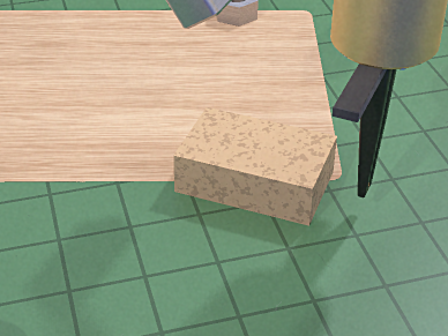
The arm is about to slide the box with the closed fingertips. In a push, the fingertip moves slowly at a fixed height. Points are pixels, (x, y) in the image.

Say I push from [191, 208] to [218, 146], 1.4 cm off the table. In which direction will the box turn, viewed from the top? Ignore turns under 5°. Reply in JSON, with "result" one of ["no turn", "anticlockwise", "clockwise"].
{"result": "clockwise"}
